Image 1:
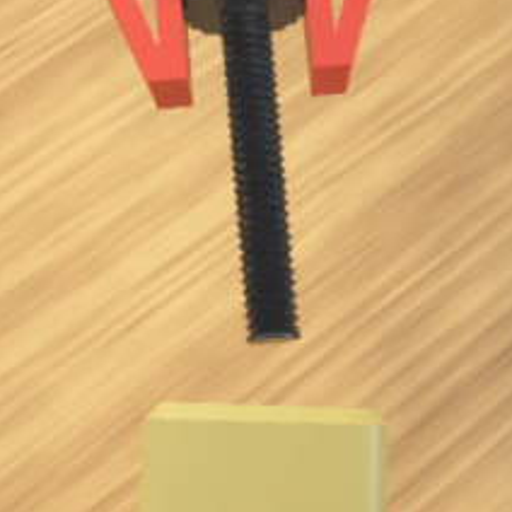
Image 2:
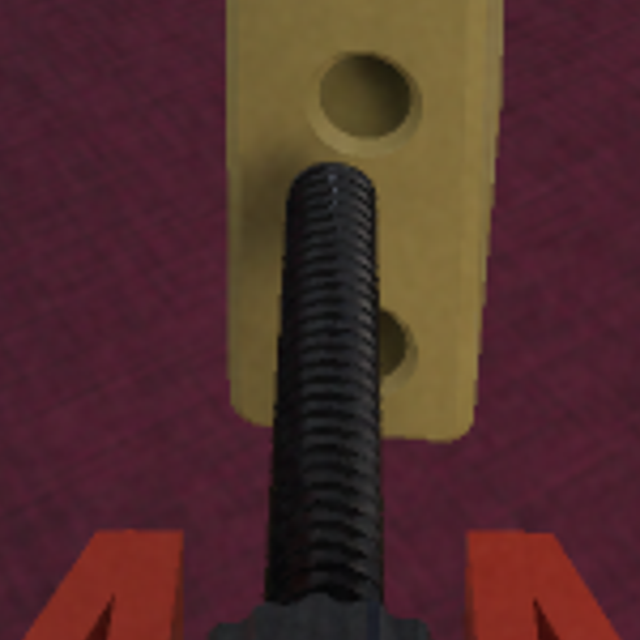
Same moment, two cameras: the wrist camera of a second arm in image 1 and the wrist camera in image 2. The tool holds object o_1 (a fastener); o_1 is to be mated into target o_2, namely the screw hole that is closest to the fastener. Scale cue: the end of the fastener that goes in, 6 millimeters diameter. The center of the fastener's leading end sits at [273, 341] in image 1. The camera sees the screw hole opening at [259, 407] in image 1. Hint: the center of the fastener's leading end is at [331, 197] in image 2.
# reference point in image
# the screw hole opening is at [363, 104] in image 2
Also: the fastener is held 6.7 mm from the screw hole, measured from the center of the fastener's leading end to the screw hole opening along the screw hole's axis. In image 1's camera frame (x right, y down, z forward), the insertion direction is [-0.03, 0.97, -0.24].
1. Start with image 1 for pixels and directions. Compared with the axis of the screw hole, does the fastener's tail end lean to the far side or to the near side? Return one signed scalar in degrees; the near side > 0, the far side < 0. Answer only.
-3
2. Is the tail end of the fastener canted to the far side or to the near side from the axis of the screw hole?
Far side
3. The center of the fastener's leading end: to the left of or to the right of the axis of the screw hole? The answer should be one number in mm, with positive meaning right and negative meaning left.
1.3
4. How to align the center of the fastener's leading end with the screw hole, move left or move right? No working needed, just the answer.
Left
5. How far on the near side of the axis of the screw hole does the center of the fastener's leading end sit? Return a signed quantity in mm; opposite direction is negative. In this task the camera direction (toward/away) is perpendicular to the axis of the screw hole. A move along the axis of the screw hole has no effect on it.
-2.8
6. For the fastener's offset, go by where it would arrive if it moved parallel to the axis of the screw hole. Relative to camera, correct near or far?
Near
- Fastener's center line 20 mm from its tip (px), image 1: [257, 157]
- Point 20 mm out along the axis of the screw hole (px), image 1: [266, 209]
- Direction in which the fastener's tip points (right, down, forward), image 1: [0.10, 0.96, -0.28]
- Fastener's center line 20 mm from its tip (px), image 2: [327, 431]
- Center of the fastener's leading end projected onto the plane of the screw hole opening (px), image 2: [344, 139]
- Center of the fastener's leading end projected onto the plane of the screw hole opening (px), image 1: [271, 407]
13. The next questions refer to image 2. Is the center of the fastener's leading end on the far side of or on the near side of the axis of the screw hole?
Far side
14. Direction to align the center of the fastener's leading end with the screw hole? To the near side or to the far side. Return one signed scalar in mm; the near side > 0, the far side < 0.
3.0
